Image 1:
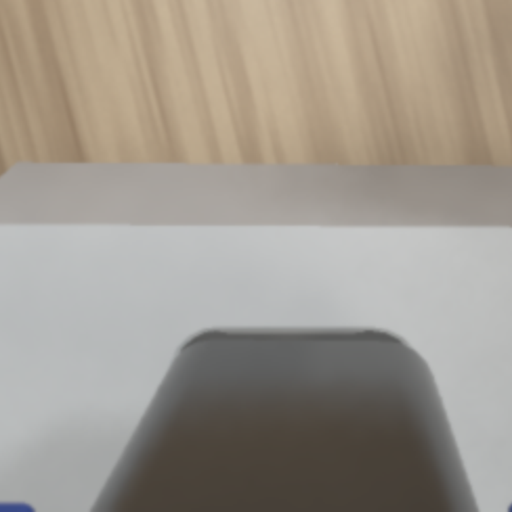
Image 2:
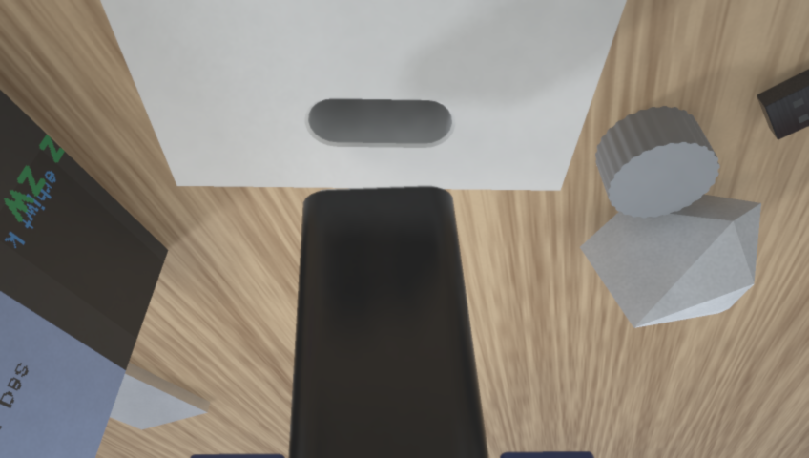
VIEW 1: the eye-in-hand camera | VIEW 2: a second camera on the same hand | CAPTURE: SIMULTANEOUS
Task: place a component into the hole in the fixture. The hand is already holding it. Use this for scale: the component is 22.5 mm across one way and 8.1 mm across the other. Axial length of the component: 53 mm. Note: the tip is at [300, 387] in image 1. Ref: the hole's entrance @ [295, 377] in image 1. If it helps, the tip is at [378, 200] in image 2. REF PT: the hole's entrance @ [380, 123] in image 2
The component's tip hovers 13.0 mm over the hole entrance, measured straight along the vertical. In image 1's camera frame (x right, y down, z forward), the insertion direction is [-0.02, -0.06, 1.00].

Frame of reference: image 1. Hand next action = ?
Swing the component's back end 3° right and 7° to the far side, pivoting on its tip. Shift the component 4.0 mm to the far side. Then push it straight in.
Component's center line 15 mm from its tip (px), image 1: [294, 443]
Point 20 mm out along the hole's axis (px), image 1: [301, 472]
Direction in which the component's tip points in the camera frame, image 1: [0.03, 0.05, 1.00]
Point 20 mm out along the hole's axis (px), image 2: [377, 216]
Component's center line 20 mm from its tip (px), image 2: [383, 323]
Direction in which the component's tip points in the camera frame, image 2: [-0.06, -0.83, 0.56]
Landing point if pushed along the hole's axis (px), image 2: [380, 143]
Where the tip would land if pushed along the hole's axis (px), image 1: [296, 335]
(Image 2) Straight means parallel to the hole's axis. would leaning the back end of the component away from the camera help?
no
